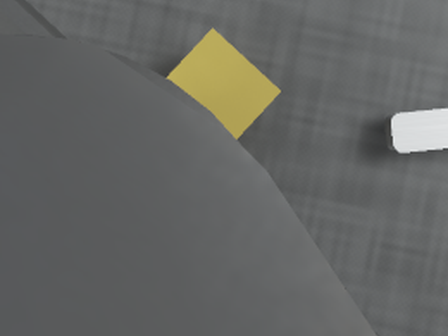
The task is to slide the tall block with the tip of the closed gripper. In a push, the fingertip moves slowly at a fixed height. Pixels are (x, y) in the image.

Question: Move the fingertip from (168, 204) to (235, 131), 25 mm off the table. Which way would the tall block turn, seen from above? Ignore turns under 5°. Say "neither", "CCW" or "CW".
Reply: CCW
